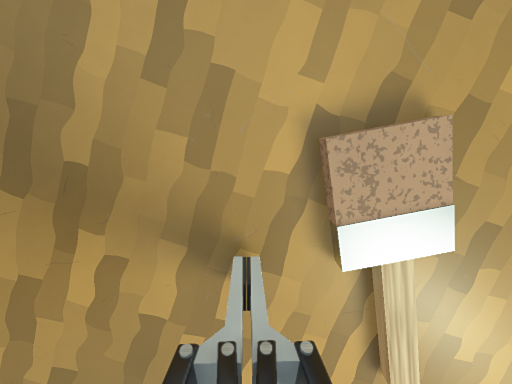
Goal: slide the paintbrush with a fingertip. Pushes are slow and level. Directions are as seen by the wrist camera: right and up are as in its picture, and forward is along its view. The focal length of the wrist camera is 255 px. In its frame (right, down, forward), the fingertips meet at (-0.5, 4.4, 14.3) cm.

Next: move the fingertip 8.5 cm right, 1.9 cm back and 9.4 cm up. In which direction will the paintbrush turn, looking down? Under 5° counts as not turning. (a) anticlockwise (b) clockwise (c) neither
b
